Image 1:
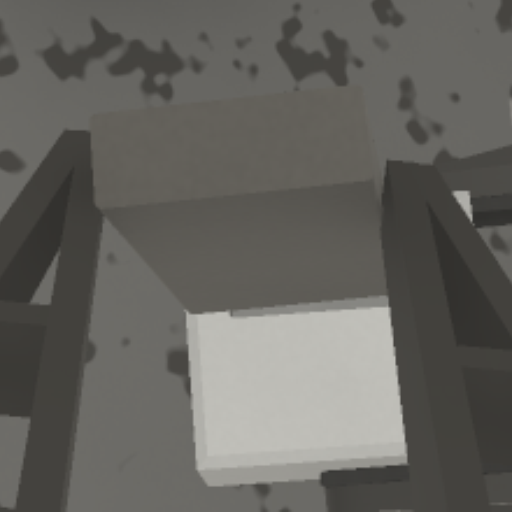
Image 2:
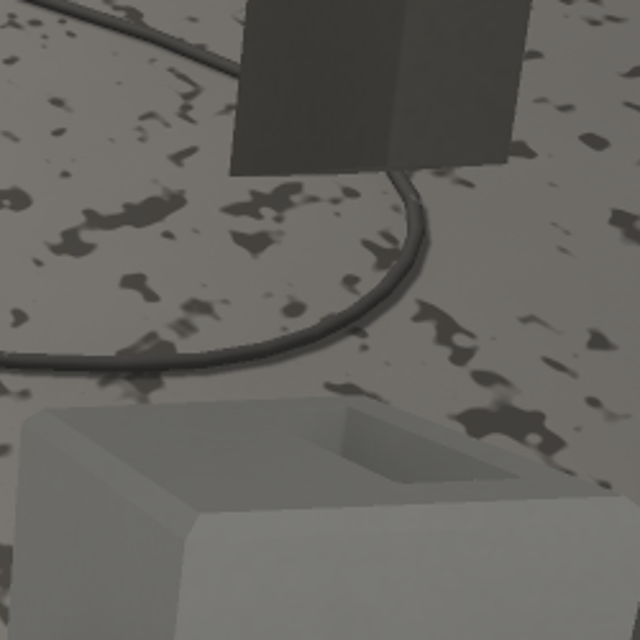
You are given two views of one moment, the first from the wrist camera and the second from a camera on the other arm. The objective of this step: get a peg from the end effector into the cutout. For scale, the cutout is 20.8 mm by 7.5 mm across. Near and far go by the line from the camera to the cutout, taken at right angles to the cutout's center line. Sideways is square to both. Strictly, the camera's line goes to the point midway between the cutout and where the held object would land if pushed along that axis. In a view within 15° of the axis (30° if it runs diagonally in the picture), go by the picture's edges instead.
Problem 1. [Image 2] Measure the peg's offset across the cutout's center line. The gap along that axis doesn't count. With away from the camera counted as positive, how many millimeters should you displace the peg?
-2.7 mm

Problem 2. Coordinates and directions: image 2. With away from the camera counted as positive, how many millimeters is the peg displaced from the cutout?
2.7 mm

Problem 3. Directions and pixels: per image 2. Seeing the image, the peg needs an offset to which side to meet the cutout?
The right

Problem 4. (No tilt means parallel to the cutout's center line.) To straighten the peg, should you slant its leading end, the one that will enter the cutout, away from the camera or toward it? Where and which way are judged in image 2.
away

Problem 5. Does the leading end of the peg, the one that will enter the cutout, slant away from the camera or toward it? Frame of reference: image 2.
toward
